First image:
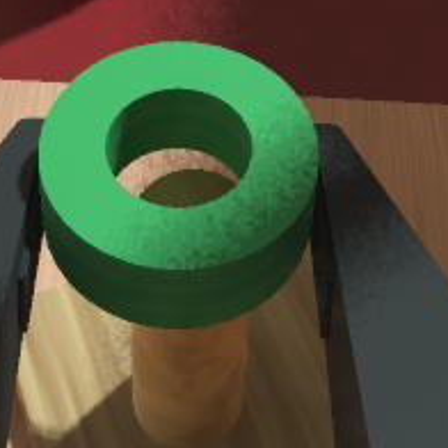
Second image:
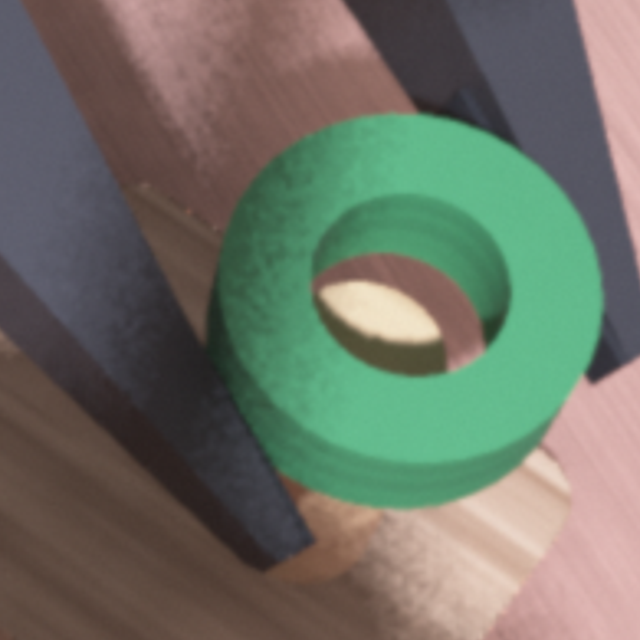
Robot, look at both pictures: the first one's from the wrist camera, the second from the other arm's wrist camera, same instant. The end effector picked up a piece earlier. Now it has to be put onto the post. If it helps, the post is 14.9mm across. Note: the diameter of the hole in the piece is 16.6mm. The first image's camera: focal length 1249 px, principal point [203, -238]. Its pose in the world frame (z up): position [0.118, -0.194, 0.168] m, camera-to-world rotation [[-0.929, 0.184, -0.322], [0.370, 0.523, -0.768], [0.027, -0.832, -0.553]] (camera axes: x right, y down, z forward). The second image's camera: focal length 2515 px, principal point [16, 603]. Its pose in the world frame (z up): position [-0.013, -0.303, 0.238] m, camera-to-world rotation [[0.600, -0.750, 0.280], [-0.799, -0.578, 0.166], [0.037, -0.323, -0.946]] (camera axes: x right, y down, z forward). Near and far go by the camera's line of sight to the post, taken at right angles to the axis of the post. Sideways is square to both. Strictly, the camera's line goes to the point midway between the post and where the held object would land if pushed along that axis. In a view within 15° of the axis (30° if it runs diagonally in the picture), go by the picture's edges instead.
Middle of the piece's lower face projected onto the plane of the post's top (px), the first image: [177, 219]
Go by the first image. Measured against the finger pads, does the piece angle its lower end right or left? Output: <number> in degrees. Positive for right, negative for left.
0
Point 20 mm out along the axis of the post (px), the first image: [198, 105]
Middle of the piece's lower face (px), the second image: [387, 339]
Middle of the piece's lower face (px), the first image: [177, 206]
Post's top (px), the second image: [362, 360]
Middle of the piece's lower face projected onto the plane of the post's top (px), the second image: [382, 351]
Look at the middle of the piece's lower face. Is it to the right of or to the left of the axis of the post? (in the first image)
Left
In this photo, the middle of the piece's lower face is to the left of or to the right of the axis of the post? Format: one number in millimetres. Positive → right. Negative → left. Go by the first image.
-2
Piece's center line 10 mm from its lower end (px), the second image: [409, 288]
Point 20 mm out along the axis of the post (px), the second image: [404, 254]
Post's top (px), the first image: [194, 220]
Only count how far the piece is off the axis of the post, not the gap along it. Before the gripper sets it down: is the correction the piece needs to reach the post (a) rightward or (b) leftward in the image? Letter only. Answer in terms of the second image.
b
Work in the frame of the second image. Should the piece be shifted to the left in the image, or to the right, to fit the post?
It should be shifted to the left.
